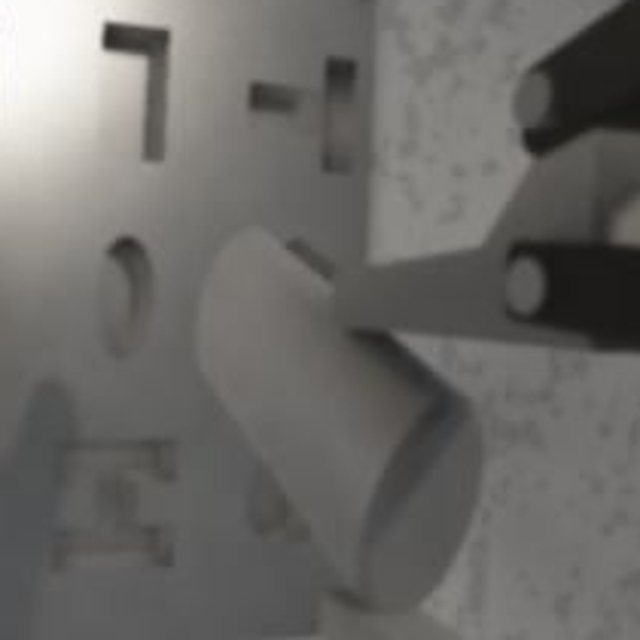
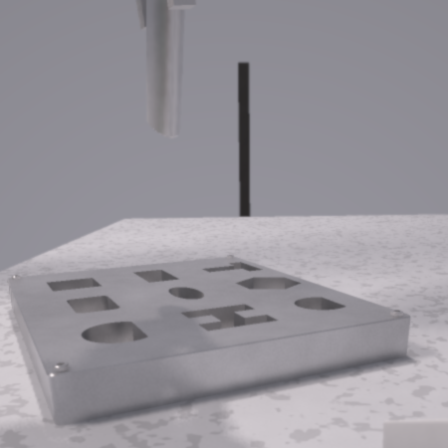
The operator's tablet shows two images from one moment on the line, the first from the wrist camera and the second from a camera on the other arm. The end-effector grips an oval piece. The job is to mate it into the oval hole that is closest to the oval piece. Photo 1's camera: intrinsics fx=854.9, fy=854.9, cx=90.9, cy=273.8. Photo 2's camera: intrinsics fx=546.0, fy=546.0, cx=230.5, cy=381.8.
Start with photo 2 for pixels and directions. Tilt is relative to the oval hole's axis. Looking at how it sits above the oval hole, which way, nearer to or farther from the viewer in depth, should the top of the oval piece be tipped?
Away from the viewer

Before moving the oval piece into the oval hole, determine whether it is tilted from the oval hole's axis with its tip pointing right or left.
left

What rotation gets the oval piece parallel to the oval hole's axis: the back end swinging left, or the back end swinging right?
left

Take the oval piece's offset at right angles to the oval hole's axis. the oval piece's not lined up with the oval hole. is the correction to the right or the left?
to the right

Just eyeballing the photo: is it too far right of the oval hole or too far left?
It's too far left.

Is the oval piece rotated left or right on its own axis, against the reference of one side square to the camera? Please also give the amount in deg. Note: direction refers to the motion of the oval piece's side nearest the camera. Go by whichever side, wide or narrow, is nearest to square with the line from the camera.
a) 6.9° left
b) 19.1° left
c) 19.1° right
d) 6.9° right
c

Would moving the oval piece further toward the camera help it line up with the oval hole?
No

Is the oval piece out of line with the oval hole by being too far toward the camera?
Yes

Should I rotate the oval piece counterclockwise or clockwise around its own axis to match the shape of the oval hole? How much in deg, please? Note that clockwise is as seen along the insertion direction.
0.0°
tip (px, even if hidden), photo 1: (234, 306)
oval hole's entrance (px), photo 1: (124, 297)
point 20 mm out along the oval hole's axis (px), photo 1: (150, 298)
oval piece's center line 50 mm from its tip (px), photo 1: (378, 466)
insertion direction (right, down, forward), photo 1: [-0.28, 0.01, 0.96]
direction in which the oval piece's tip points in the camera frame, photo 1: [-0.20, -0.36, 0.91]
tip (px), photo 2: (163, 127)
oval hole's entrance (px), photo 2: (186, 292)
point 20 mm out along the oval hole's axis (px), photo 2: (184, 256)
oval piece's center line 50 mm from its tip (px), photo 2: (165, 6)
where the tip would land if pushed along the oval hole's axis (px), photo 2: (173, 294)
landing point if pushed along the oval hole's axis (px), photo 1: (97, 297)

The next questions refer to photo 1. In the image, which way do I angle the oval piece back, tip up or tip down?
Tip down

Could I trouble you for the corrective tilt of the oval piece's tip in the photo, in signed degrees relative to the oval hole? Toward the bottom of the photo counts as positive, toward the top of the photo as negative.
+21.9°
